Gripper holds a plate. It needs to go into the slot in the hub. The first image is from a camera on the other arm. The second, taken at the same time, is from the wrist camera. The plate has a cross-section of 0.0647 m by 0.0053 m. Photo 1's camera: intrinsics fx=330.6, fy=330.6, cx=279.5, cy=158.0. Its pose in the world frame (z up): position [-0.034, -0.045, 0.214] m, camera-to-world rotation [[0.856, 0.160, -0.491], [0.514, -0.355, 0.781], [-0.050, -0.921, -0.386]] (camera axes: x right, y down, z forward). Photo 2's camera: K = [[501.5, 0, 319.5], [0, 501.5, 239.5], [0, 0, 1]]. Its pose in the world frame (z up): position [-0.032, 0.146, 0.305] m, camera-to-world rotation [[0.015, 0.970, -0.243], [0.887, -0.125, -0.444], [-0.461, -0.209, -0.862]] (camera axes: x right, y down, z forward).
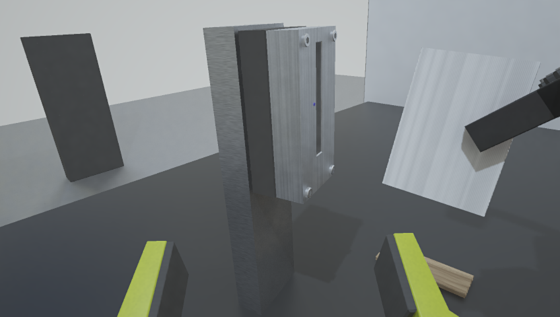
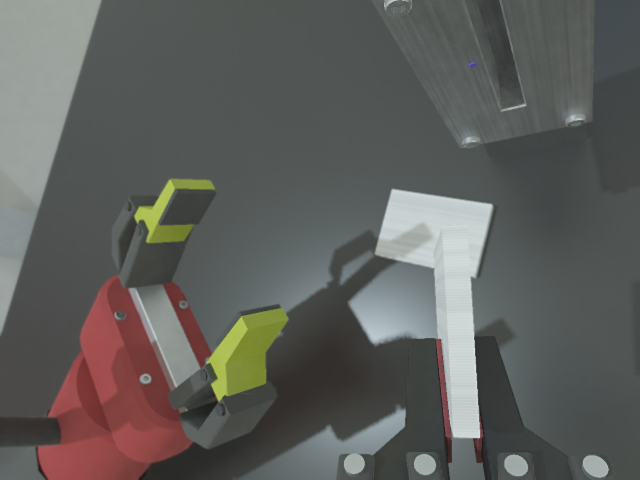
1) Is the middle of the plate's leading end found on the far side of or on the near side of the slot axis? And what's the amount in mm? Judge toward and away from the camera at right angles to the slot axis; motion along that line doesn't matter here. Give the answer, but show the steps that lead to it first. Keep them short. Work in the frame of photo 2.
Photo 2: leading end at (446,240), slot at (498,57)
Photo 1: leading end at (402,118), slot at (319,101)
Let g be the gap along the axis, d the offset away from photo 2's camera, and s the offset to the right in photo 2
s ≈ -18.7 mm
In photo 2 it looks 44.9 mm out along the axis: 0.85 g + 0.53 d + 0.04 s = 44.9
In photo 1 it looks 4.6 mm across the axis (down is positive): 1.0 d - 0.1 s = 4.6
Solving: g = 52.0 mm, d = 2.7 mm
Final answer: Far side, 2.7 mm

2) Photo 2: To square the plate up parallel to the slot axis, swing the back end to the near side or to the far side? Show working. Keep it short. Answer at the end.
If it were straight, the plate would be seen about 77° from end-on
It's seen about 84° from end-on
Its back end leans 84 - 77 = 7° to the far side, so its leading end points to the near side
Final answer: Near side

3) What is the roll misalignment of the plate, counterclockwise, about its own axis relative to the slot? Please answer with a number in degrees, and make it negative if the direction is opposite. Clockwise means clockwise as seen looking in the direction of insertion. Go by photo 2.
-16

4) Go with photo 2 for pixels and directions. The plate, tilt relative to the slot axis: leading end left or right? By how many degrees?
Right, 2 deg

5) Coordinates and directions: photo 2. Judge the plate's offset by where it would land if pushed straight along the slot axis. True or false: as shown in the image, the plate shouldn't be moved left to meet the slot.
True

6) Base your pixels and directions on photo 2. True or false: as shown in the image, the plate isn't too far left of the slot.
False
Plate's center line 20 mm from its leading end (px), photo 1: (447,128)
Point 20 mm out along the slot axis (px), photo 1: (351,104)
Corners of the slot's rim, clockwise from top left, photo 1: (316,42), (321,41), (321,151), (316,155)
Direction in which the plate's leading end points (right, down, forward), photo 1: [-0.83, -0.29, 0.48]
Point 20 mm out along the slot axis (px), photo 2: (505,121)
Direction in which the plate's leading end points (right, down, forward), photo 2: [-0.03, -0.99, 0.12]
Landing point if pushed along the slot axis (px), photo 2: (433,75)
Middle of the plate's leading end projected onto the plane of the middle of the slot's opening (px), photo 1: (304,109)

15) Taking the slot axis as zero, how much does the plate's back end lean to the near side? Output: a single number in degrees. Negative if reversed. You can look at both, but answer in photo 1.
1

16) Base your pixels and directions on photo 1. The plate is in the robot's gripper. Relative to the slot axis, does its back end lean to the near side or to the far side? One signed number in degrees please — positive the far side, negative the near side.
-1

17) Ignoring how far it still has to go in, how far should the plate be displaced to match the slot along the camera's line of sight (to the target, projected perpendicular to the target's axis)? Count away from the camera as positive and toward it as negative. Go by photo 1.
+18.3 mm

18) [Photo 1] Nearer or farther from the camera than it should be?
nearer
